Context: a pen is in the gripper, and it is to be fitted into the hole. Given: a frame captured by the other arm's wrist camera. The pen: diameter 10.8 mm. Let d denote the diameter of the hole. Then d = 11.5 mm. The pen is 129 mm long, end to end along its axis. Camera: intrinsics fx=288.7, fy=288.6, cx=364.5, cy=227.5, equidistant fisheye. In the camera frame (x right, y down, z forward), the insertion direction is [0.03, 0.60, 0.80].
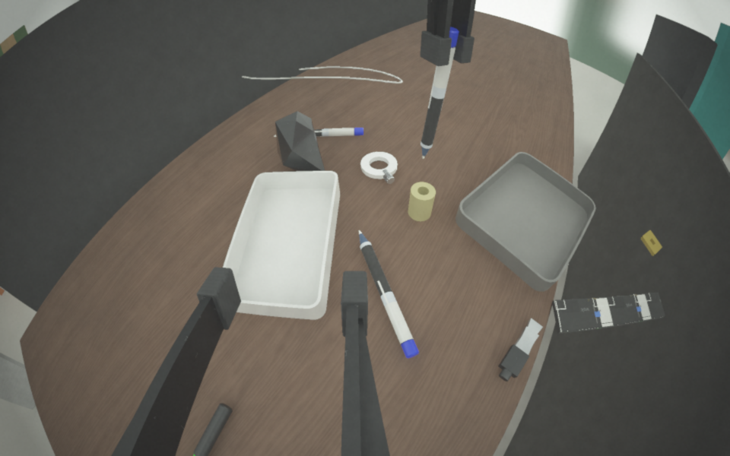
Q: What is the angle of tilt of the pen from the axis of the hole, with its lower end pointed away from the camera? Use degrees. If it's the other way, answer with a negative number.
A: 5
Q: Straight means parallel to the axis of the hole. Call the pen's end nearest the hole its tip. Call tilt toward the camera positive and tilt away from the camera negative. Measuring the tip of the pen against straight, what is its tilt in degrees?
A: -5°
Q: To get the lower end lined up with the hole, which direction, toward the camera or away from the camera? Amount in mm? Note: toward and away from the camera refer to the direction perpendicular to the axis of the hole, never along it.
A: 19 mm toward
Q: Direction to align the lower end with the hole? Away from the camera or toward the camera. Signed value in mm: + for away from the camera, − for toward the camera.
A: -19
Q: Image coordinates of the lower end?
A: [423, 158]
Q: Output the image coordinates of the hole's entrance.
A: [423, 190]
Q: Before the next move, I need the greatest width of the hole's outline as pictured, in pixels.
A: 12
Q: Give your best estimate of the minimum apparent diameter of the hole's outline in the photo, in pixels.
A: 8
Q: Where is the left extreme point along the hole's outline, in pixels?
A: [417, 189]
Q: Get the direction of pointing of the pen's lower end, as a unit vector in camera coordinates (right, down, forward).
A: [-0.02, 0.52, 0.85]
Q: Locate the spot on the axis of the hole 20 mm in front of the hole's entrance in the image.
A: [425, 175]
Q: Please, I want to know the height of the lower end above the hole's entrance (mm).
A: 25
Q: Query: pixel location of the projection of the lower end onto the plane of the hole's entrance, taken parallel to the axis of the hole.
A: [420, 177]
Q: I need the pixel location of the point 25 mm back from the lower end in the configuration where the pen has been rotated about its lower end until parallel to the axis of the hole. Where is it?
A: [426, 137]
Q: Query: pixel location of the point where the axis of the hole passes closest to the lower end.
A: [426, 172]
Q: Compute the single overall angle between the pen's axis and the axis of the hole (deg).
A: 6
